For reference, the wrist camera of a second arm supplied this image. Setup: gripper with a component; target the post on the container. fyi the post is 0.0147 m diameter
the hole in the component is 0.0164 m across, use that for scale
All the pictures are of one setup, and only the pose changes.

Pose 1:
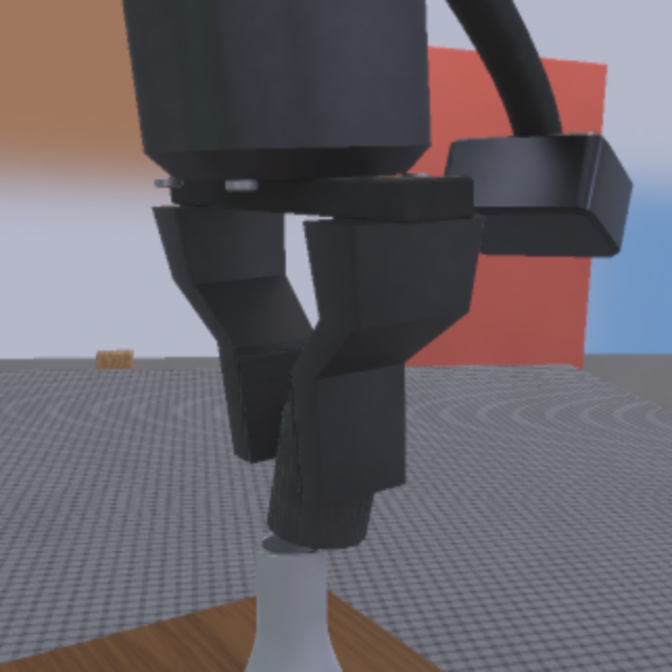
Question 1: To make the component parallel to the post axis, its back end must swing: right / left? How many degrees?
Left, 9°
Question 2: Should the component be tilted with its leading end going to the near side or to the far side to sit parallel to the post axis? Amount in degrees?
Near side, 4°
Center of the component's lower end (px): [317, 527]
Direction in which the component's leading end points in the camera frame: [-0.21, 0.93, 0.31]

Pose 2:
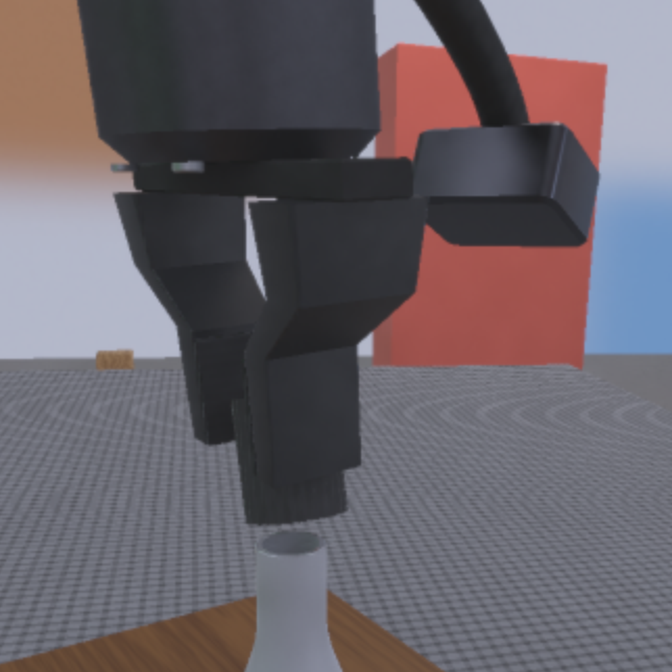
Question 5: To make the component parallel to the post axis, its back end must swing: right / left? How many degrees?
Right, 6°
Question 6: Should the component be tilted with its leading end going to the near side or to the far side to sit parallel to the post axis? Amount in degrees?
Far side, 13°
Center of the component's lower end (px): [297, 516]
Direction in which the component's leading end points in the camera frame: [0.10, 0.99, 0.07]

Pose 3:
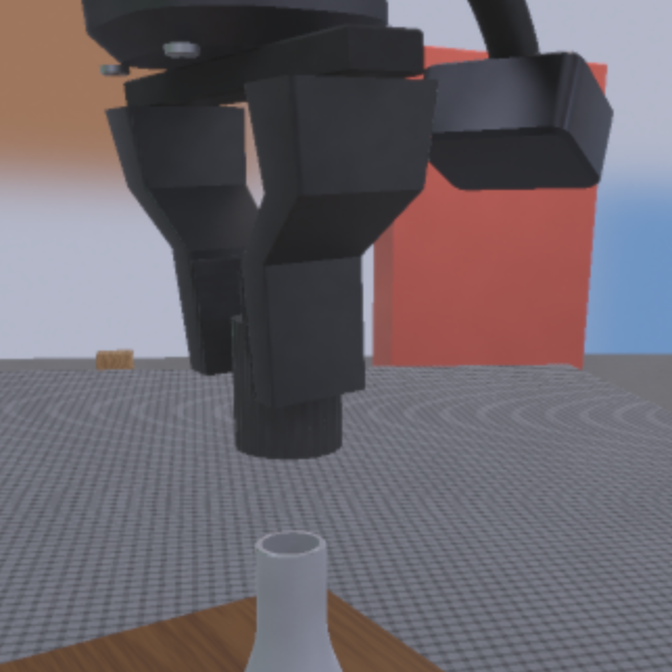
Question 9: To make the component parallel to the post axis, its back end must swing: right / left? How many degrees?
0°
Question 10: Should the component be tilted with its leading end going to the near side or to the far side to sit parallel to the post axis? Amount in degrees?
0°
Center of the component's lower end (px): [289, 445]
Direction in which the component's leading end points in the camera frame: [-0.04, 0.96, 0.28]

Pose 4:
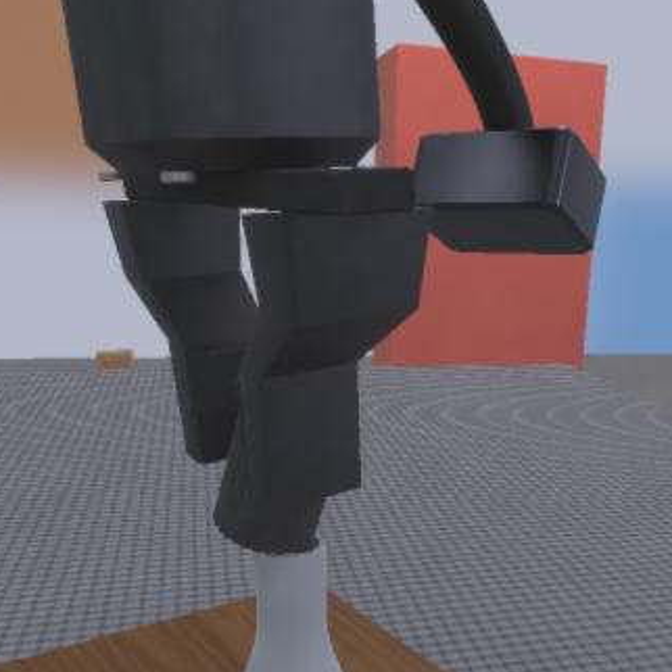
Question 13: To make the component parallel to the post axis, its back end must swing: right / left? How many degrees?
Left, 15°
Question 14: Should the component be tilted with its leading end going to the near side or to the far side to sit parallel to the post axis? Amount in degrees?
Near side, 13°
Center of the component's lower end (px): [264, 523]
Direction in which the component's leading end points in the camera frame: [-0.34, 0.84, 0.42]

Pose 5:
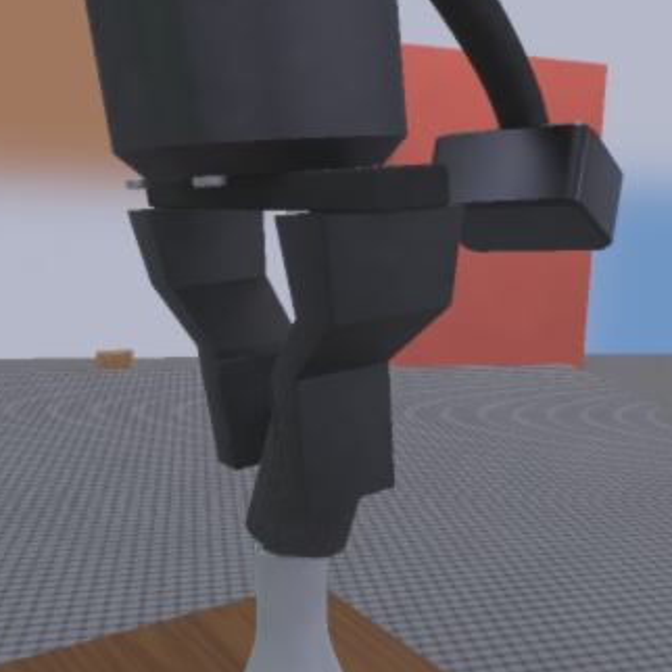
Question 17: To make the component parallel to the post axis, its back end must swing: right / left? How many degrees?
Left, 14°
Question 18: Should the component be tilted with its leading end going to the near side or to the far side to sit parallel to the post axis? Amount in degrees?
Near side, 6°
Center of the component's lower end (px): [296, 532]
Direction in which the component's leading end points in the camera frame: [-0.30, 0.90, 0.31]

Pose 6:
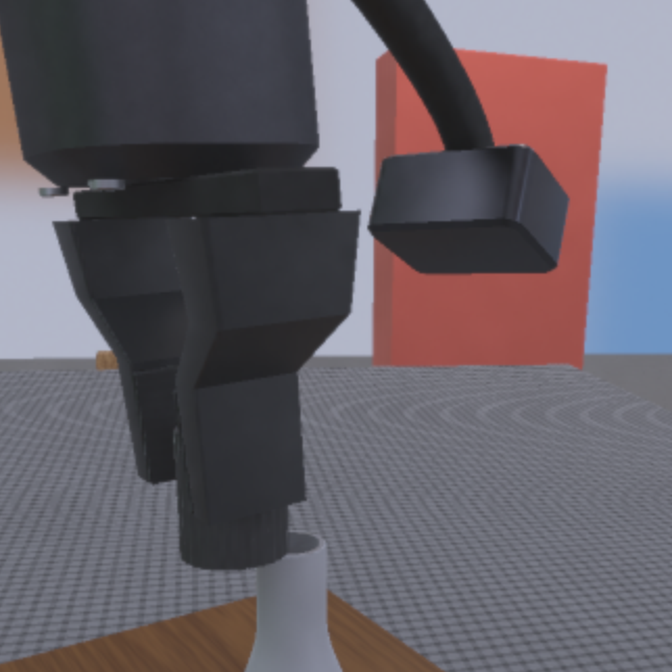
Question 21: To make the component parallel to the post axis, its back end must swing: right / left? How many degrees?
0°
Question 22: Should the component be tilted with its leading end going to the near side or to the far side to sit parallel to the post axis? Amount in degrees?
Far side, 3°
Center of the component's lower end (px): [235, 551]
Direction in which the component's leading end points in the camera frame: [-0.03, 0.97, 0.24]

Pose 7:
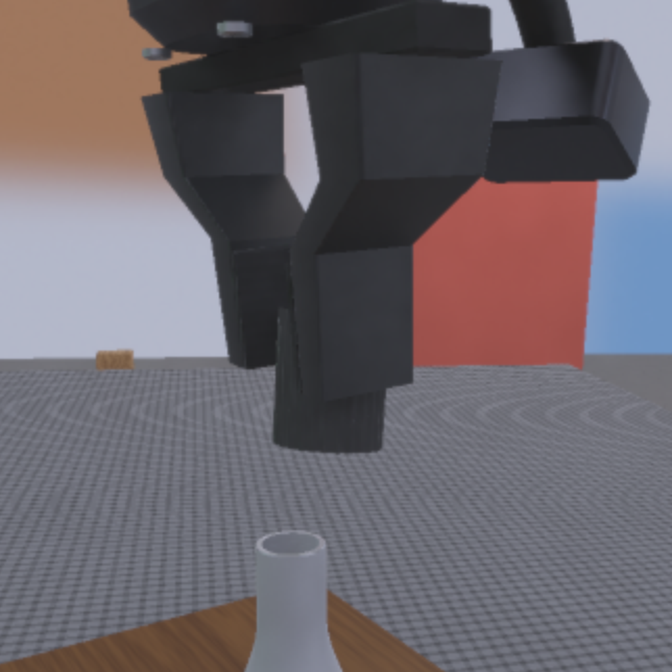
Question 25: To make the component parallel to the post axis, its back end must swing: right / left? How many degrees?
Left, 3°
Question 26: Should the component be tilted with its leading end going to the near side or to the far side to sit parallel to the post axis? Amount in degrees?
Far side, 8°
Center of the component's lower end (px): [327, 445]
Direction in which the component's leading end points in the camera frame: [-0.08, 0.99, 0.14]
